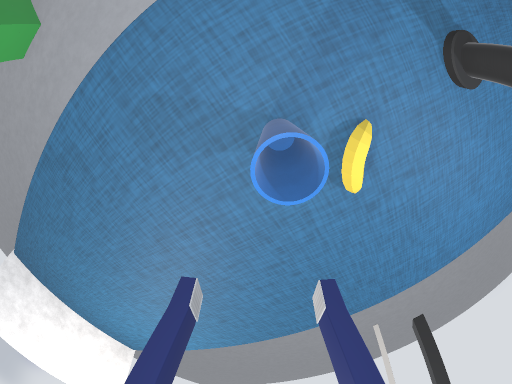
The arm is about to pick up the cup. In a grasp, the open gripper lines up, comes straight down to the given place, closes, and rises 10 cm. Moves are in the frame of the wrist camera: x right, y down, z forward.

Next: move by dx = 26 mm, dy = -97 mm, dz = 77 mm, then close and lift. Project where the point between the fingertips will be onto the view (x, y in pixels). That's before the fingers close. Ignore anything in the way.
(285, 146)

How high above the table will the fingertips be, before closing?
63 mm

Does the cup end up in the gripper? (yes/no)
yes

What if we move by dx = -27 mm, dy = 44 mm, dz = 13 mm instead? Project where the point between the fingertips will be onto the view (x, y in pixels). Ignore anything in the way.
(219, 335)

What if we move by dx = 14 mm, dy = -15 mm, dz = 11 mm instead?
(280, 260)

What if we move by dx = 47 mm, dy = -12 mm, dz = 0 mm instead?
(338, 267)

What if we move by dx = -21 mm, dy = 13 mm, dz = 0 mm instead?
(222, 309)

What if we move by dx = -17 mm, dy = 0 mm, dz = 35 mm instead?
(234, 269)

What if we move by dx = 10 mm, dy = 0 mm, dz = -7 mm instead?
(275, 295)

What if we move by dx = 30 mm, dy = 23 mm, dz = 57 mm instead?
(292, 284)
